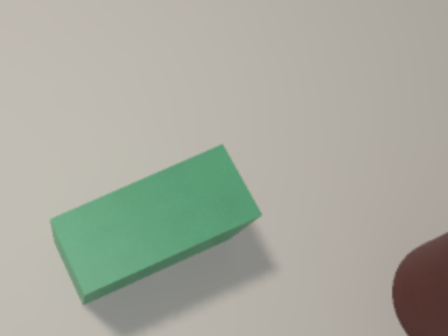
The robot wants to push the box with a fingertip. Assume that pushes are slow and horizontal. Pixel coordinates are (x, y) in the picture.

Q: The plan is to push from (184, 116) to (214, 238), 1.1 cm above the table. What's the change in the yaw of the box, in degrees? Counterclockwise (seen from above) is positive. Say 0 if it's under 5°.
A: -47
